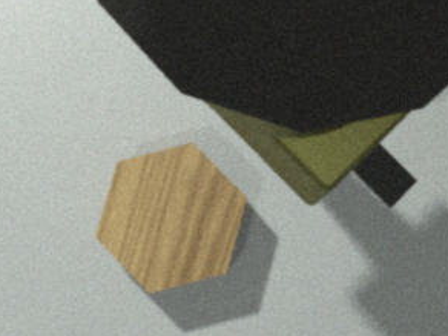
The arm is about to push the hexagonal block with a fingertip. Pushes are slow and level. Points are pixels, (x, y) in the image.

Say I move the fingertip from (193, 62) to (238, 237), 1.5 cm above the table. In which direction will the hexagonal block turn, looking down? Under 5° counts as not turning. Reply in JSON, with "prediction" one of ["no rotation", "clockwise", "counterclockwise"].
{"prediction": "clockwise"}
